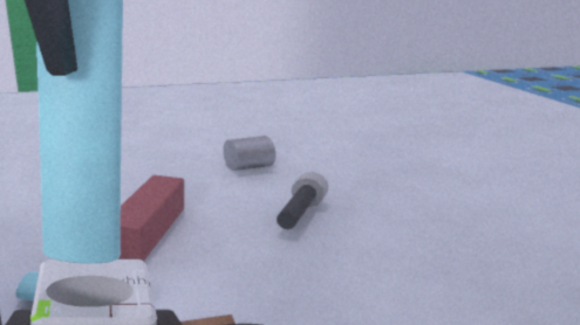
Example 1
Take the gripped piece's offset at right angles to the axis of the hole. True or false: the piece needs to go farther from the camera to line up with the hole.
False
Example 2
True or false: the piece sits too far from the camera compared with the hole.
True
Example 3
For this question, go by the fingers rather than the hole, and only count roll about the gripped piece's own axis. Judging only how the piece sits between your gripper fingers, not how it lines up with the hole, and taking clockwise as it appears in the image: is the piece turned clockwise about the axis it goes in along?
No
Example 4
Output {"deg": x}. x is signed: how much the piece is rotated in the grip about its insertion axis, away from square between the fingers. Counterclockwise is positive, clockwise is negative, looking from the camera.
{"deg": 16}
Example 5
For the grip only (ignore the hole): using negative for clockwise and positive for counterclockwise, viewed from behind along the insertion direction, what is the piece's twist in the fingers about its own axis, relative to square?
16°
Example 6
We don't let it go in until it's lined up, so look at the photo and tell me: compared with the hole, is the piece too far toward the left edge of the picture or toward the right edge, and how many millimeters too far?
Toward the left edge, 2.7 mm
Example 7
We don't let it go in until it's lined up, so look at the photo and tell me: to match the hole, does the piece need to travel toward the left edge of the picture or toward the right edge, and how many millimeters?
Toward the right edge, 2.7 mm
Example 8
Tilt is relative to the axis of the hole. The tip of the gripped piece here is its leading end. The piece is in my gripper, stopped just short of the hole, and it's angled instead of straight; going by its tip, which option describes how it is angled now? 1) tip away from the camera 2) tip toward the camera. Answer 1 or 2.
2
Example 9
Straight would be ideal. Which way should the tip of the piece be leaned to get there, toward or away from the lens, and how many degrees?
Away from the lens, 9°
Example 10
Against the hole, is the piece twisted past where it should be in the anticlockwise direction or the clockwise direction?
clockwise
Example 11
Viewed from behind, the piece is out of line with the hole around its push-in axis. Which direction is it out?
Clockwise
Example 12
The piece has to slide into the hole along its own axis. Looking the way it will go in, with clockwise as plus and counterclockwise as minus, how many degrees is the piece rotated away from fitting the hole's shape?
+13°
